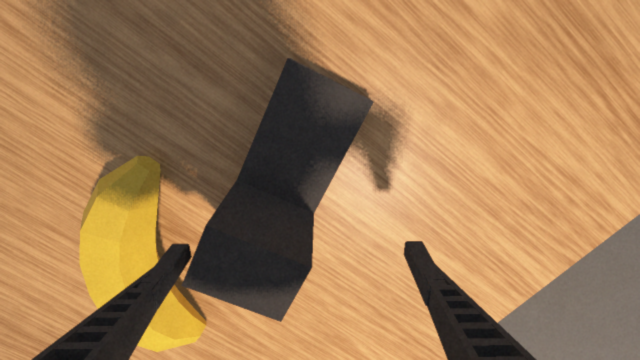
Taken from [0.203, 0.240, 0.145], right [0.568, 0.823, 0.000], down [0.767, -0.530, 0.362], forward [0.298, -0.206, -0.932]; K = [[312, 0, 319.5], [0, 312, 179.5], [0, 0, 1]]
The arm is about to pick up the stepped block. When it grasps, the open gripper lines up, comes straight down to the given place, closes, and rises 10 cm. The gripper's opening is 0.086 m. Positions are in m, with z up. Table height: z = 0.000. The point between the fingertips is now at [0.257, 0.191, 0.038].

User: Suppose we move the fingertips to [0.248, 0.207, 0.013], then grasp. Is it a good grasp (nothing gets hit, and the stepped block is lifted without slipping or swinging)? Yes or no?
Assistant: No

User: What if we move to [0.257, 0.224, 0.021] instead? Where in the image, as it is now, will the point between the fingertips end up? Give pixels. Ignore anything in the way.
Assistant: [359, 191]

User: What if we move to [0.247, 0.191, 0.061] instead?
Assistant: [274, 267]

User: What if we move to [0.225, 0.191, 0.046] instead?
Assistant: [241, 198]

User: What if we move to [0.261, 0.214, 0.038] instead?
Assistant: [350, 228]

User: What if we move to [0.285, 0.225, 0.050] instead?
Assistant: [413, 276]

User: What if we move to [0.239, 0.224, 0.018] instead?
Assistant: [338, 155]

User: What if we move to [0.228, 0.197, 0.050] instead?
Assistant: [258, 202]
